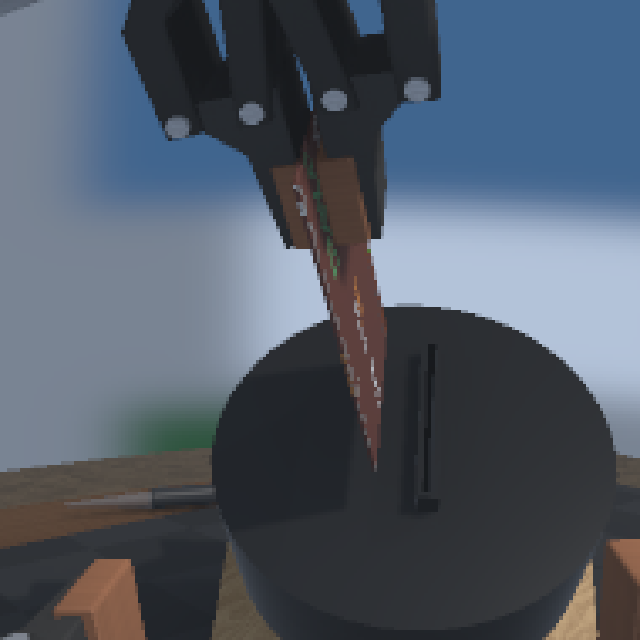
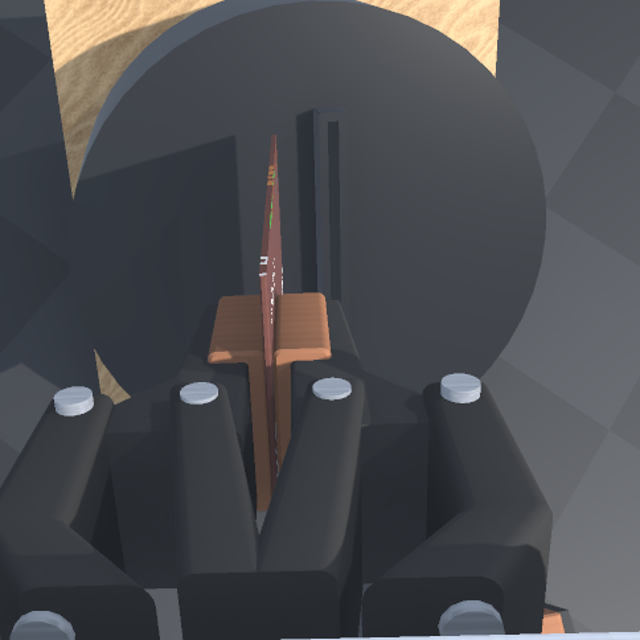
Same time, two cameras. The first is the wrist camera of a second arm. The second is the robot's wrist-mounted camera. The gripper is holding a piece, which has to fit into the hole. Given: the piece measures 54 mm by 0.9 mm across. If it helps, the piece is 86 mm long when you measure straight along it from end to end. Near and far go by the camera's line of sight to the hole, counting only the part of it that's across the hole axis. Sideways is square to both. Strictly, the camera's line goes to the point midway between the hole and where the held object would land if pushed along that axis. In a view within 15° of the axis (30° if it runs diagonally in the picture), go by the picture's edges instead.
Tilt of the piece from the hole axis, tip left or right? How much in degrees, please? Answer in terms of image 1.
9 deg right

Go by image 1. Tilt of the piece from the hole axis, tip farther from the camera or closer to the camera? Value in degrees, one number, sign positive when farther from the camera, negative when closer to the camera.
-1

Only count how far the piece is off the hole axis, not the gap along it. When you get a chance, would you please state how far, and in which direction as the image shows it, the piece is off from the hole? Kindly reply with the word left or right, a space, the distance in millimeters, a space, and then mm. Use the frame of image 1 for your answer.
left 14.0 mm

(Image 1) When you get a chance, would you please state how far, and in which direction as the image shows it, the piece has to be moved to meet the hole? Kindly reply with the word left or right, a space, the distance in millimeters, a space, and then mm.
right 14.0 mm

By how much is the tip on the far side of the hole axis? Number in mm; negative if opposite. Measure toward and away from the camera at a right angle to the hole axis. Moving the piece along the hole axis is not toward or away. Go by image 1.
0.4
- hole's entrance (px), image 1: (430, 411)
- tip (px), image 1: (380, 394)
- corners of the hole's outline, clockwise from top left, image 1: (427, 342), (435, 343), (432, 491), (423, 491)
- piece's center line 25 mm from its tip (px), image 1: (364, 329)
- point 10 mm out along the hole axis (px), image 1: (431, 387)
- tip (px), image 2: (279, 253)
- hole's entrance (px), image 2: (335, 240)
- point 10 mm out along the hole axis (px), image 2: (344, 254)
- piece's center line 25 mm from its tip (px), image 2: (278, 294)
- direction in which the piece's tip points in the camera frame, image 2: [0.02, -0.40, 0.92]
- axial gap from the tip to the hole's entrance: 5.9 mm
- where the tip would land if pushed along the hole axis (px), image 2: (275, 245)
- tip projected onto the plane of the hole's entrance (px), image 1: (380, 408)

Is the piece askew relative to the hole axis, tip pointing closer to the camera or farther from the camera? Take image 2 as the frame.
farther

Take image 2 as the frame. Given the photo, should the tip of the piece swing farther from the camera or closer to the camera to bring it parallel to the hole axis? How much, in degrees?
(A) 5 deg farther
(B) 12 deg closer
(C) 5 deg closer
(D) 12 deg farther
C

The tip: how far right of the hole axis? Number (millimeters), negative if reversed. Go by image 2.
-12.7

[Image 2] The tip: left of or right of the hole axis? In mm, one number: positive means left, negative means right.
12.7
